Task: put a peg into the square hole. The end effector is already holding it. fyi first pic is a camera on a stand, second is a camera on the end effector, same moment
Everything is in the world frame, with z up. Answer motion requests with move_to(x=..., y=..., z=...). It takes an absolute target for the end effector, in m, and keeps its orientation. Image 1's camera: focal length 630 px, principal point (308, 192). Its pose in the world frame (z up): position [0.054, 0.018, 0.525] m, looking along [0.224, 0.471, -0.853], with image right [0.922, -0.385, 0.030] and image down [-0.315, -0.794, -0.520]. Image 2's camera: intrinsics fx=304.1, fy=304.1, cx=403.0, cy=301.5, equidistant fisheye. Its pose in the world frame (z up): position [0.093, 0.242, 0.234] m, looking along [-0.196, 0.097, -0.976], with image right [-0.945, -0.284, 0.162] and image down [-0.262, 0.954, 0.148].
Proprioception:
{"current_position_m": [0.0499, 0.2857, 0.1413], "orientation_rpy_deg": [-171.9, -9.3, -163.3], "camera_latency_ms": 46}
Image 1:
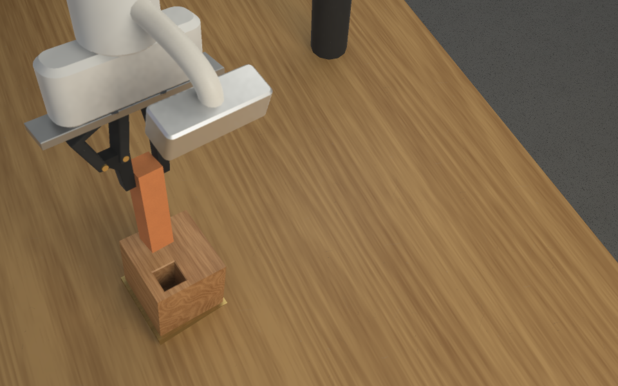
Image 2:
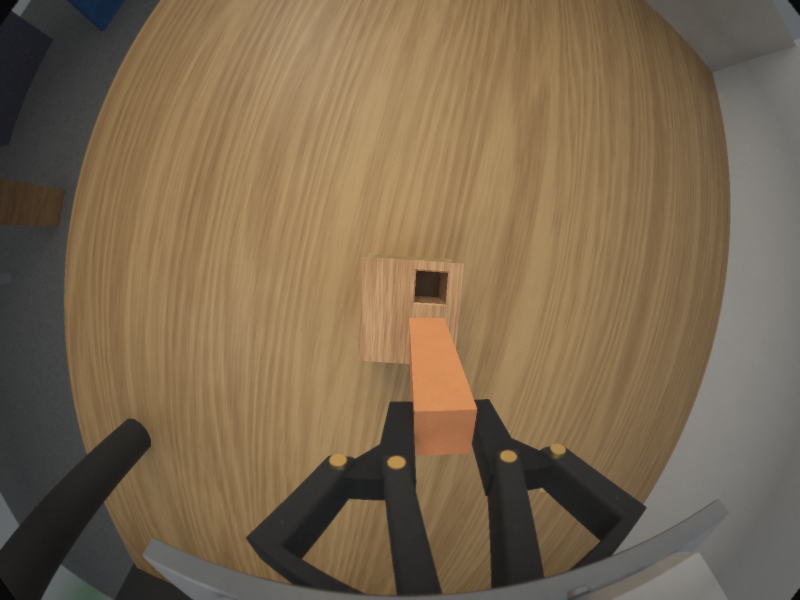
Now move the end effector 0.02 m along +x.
move_to(x=0.0699, y=0.2857, z=0.1413)
